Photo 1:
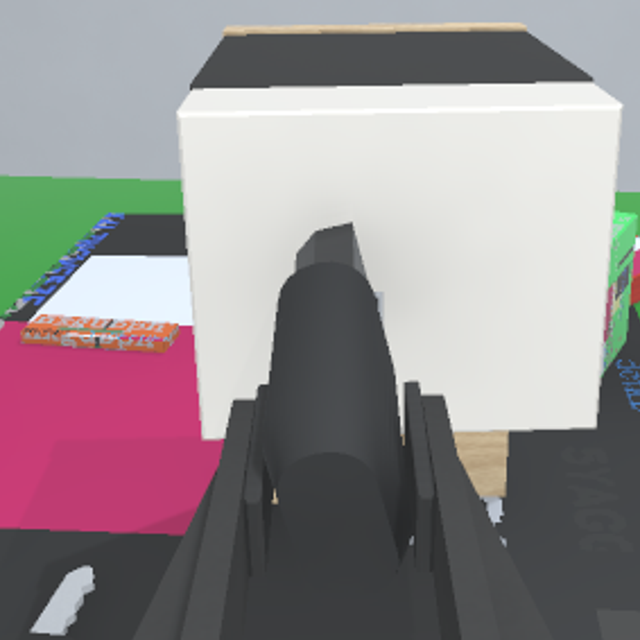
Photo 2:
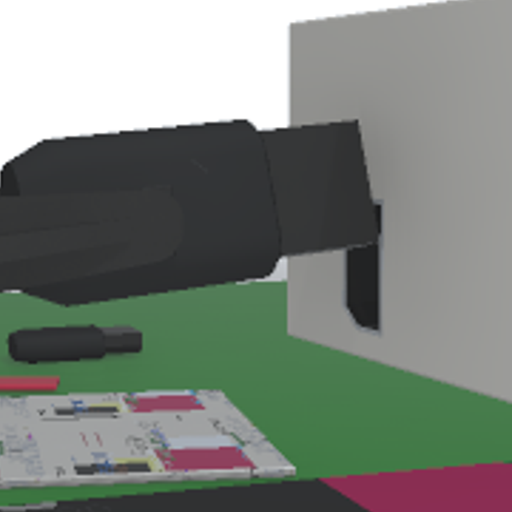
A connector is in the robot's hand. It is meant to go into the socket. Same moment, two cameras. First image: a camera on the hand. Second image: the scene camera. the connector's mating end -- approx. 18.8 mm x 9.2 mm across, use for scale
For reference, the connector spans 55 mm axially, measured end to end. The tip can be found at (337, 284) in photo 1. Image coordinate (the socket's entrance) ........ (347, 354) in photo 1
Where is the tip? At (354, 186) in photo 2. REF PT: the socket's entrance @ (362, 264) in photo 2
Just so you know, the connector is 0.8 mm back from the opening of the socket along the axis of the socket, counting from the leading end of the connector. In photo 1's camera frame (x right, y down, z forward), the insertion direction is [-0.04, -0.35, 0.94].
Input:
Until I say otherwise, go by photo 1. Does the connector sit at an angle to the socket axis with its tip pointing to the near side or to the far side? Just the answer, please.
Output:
Near side
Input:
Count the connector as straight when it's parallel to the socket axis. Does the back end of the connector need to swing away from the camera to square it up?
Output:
No
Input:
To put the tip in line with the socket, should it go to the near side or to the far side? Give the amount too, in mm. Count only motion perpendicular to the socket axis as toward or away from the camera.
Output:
Far side, 12 mm
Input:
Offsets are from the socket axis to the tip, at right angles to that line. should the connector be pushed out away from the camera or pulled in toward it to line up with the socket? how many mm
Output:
pushed out away from the camera, 12 mm
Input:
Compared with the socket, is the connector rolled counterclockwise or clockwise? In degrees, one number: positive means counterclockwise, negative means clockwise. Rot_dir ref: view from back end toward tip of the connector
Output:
13
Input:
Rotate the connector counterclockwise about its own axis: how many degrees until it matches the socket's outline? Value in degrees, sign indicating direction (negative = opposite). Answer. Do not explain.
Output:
-13
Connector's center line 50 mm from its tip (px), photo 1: (338, 496)
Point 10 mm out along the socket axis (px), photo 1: (348, 385)
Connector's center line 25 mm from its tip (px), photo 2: (207, 204)
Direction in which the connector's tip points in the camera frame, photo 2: [0.94, -0.13, 0.31]
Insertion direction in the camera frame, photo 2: [0.94, -0.06, 0.33]
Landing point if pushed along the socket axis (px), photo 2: (358, 185)
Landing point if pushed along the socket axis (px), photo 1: (337, 282)
